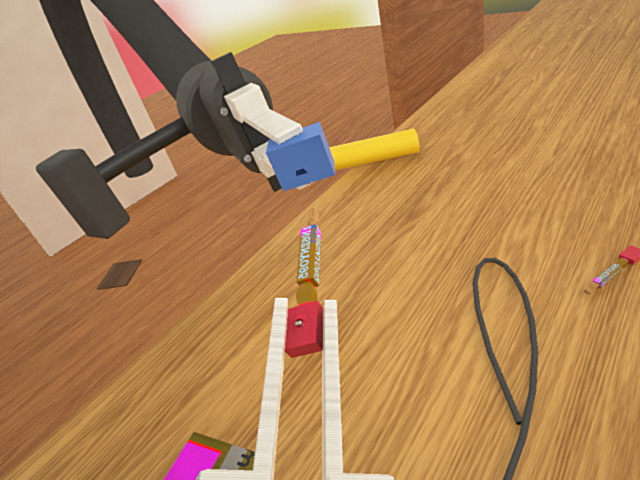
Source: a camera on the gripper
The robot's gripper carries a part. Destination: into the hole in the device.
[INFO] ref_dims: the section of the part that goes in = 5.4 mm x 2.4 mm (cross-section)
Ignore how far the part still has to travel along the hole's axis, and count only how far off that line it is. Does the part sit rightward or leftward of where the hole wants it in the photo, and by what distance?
Rightward, 6 mm
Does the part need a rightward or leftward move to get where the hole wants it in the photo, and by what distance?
Leftward, 6 mm
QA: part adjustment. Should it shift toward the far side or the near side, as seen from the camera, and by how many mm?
Near side, 4 mm
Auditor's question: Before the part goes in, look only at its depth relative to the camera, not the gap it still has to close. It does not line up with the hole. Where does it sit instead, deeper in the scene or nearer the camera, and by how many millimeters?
Deeper in the scene, 4 mm
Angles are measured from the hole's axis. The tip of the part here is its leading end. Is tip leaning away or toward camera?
toward
